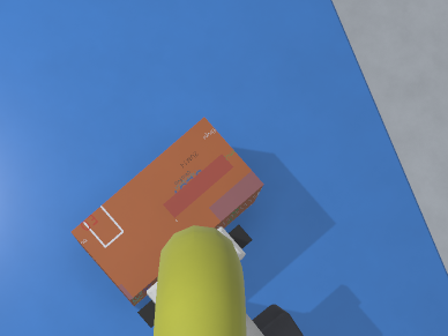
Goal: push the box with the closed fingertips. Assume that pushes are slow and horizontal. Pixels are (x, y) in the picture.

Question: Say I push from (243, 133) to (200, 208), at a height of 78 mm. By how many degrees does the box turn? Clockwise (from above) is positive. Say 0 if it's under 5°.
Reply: 13
